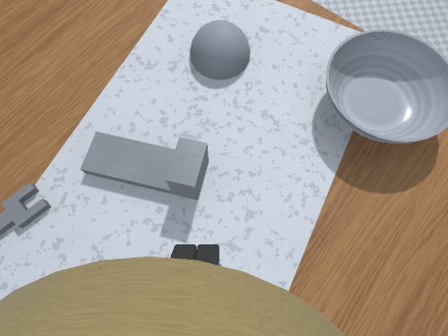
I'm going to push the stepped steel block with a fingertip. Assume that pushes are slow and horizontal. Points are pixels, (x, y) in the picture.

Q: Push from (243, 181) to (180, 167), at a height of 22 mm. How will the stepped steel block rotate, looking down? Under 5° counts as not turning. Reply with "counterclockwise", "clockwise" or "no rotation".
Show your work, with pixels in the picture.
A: In the picture, it goes mostly left.
The center of mass is at (160, 166). Projected to the push's height, it's at (158, 162).
The push's line passes through the center of mass.
Pushing left, through the center of mass, slides it with almost no turn.
Answer: no rotation
